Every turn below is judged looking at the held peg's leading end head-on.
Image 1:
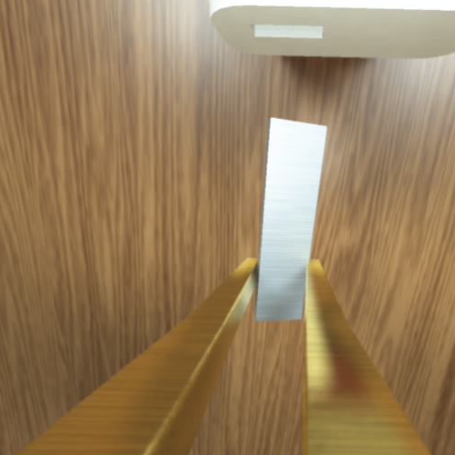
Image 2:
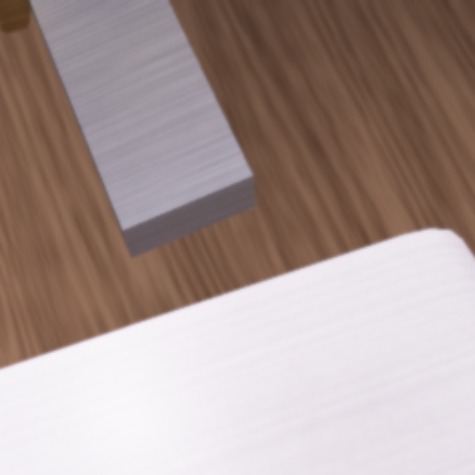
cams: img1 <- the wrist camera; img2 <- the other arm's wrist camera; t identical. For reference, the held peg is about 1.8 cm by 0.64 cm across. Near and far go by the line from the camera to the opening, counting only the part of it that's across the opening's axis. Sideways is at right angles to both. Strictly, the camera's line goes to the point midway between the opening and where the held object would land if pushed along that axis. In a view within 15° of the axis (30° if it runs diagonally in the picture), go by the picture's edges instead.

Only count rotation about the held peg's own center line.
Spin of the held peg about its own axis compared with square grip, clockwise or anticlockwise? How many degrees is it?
anticlockwise, 16°

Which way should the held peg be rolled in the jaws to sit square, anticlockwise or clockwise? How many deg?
clockwise, 16°
